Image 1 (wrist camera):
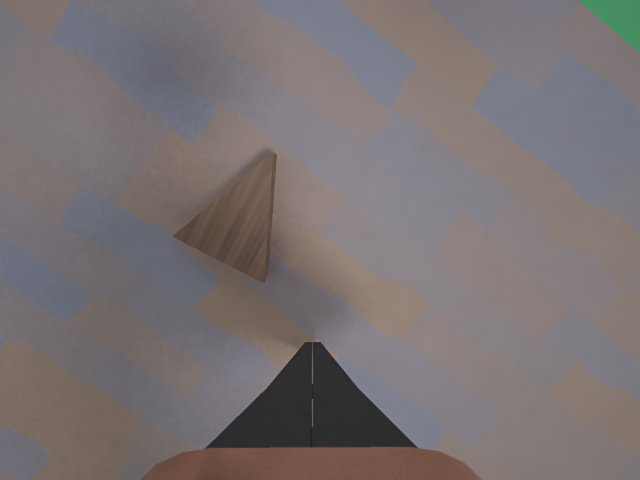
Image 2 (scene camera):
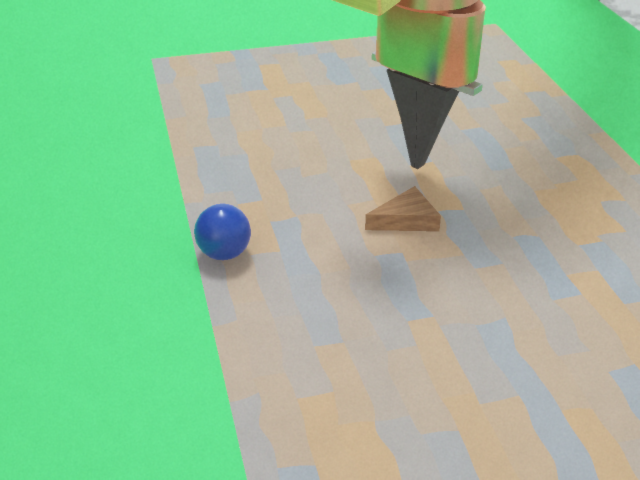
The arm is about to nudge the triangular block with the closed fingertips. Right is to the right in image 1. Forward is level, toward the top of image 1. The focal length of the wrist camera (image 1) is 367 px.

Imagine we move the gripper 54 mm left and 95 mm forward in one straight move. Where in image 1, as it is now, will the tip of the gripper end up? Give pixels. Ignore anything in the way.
[176, 128]

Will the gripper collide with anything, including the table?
Yes.
